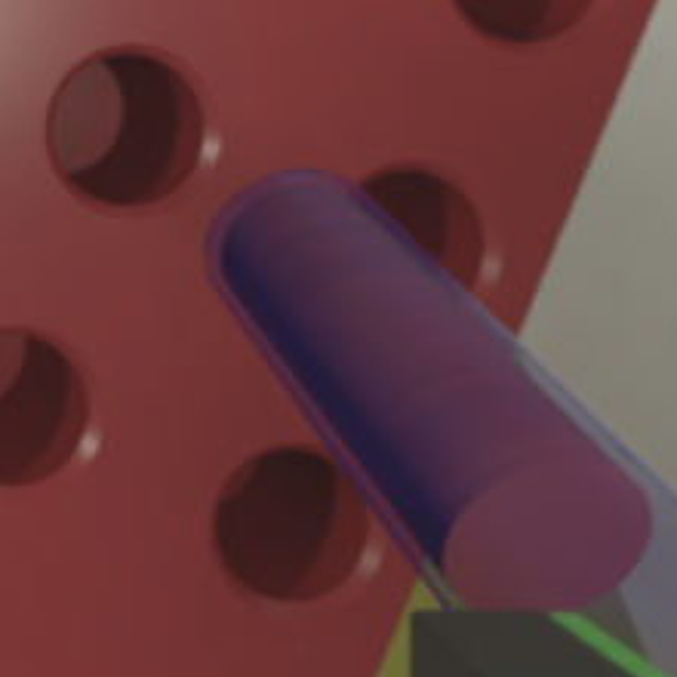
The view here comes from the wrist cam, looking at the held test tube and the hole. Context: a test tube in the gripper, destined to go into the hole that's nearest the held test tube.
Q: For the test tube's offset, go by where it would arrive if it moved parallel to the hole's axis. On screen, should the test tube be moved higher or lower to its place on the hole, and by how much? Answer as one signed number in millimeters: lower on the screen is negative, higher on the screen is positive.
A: +6.1 mm
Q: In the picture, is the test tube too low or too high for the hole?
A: It's too low in the picture.
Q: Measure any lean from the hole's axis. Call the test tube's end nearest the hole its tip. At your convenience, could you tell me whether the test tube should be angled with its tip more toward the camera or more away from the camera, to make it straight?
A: Away
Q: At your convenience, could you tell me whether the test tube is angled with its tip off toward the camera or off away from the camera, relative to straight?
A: Toward
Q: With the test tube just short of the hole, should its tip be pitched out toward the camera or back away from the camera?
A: Back away from the camera
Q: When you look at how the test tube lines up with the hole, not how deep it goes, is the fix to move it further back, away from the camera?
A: No
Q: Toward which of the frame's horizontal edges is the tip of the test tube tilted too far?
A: Toward the top edge
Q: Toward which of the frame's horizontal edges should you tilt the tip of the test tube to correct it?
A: Toward the bottom edge
